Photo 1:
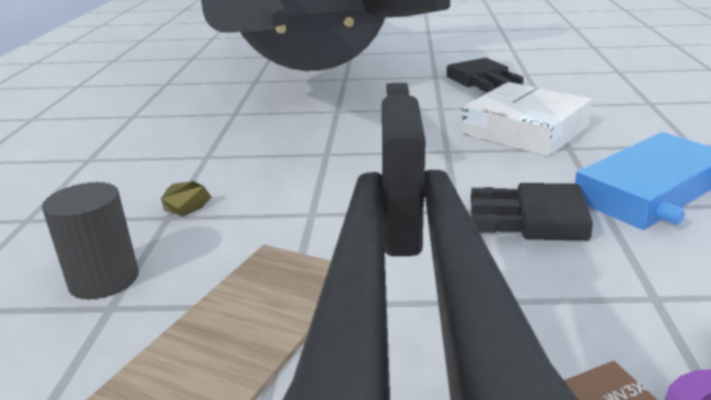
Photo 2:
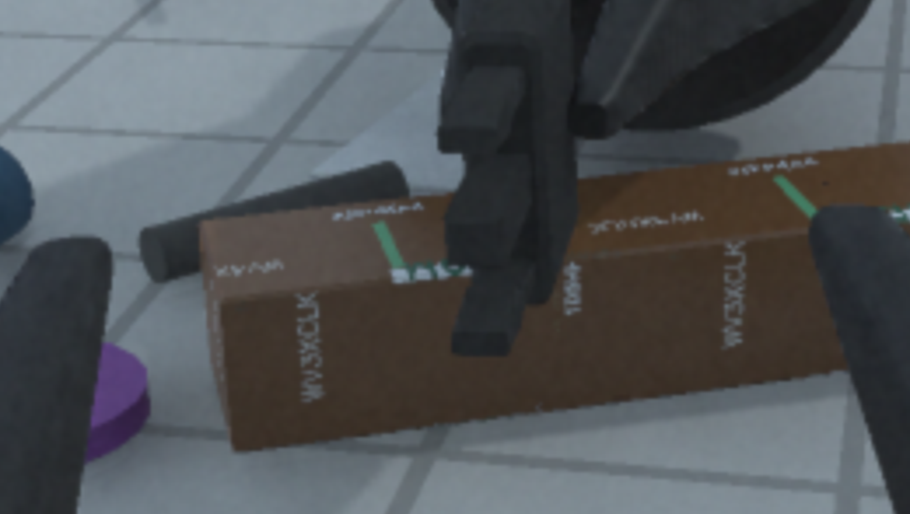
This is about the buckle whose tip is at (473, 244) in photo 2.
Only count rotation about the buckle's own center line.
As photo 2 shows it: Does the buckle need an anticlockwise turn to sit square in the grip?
no
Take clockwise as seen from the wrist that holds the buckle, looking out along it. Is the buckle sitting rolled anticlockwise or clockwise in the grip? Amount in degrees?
1.8° clockwise
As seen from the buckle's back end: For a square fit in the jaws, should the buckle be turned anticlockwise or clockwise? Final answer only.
anticlockwise
